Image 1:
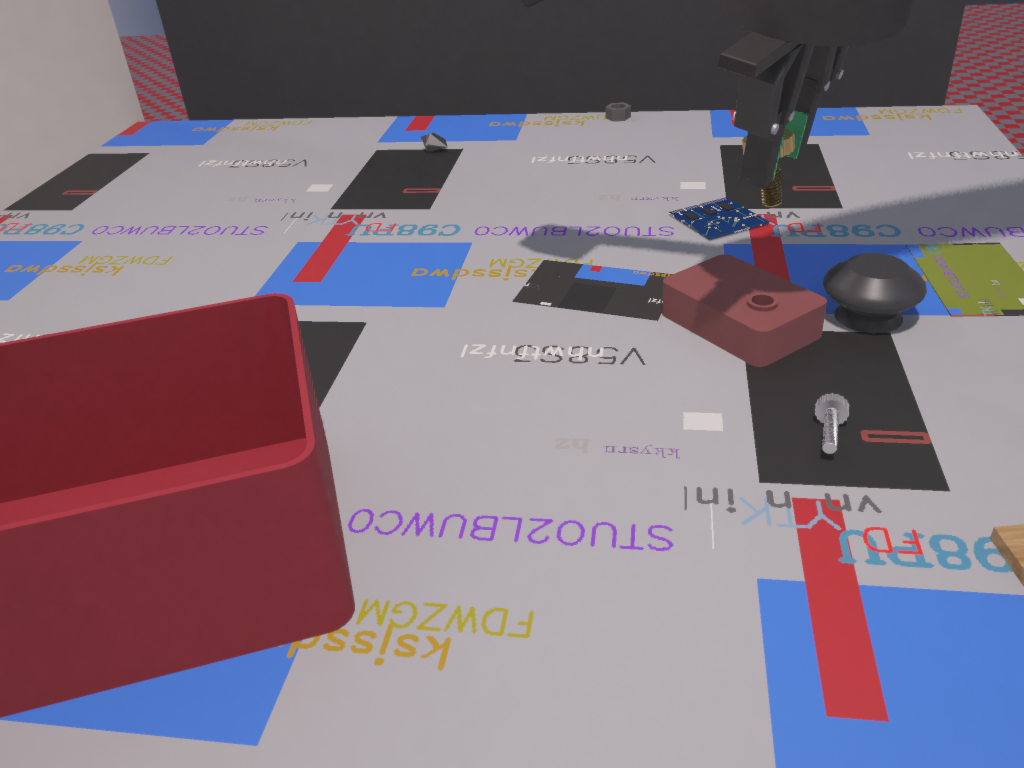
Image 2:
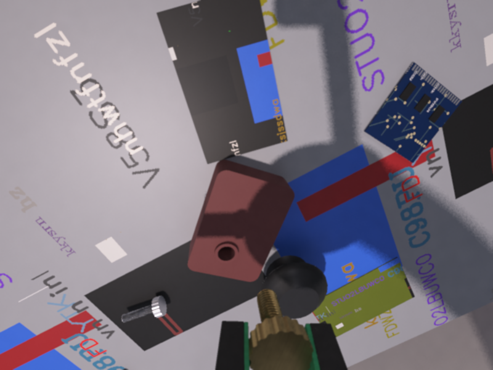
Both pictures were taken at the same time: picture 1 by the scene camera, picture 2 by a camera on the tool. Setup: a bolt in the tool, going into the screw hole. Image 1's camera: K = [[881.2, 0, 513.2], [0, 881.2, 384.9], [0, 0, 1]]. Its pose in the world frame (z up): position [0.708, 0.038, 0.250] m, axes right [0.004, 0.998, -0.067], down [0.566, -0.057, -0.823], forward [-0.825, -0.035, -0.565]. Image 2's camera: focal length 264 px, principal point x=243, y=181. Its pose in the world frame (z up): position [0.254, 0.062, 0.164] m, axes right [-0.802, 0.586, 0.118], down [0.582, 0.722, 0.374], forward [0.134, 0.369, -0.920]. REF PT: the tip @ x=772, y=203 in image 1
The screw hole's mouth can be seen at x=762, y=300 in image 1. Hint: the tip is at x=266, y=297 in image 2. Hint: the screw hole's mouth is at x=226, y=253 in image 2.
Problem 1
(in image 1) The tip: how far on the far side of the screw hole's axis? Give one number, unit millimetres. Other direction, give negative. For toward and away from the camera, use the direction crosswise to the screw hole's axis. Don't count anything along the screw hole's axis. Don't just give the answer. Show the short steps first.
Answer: Image 1: tip at x=772, y=203, screw hole at x=762, y=300
Image 2: tip at x=266, y=297, screw hole at x=226, y=253
Let g be the gap along the axis, d the offset away from image 1's camera, and s the offset to the right in image 1
s ≈ -0.3 mm
In image 1 it looks 48.0 mm out along the axis: 0.88 g + 0.48 d = 48.0
In image 2 it looks 17.5 mm across the axis (right is positive): 0.96 d + 0.3 s = 17.5
Solving: g = 44.6 mm, d = 18.3 mm
=> 18.3

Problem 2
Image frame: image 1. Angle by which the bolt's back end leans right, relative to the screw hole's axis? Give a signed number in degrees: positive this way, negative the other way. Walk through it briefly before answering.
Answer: Tip at x=772, y=203
10 mm back along its center line: x=770, y=184
If it were straight, that would be at x=774, y=184
The difference has a component of 3.2 px left
At about 2.11 px/mm, that's 3.2 / 2.11 = 1.5 mm
Its back end leans asin(1.5 / 10) = 9° that way, so its tip points right
=> -9
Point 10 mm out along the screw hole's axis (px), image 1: x=764, y=282
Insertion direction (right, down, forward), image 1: [0.07, 0.82, 0.56]
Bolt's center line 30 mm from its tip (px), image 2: x=279, y=349
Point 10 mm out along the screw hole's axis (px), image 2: x=227, y=264
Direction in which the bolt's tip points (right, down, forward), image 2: [-0.08, -0.23, 0.97]
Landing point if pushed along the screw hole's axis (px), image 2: x=252, y=243
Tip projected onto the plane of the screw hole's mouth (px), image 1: x=763, y=283
